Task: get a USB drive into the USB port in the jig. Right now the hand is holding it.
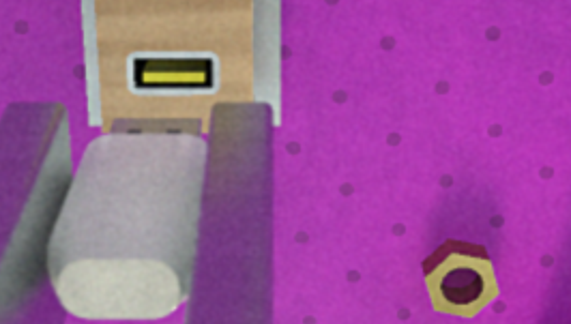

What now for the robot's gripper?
It's lined up and straight, so push it straight in.
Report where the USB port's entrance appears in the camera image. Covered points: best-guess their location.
(173, 73)
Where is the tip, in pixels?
(158, 132)
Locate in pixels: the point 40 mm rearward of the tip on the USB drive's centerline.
(123, 269)
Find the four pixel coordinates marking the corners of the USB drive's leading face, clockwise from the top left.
(114, 117), (201, 117), (202, 147), (115, 147)
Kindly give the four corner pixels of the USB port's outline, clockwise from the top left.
(132, 58), (213, 57), (213, 88), (134, 89)
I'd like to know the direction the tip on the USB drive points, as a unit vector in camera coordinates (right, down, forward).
[0.03, -0.39, 0.92]
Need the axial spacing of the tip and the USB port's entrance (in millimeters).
25.3 mm
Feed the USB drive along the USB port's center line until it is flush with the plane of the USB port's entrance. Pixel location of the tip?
(173, 73)
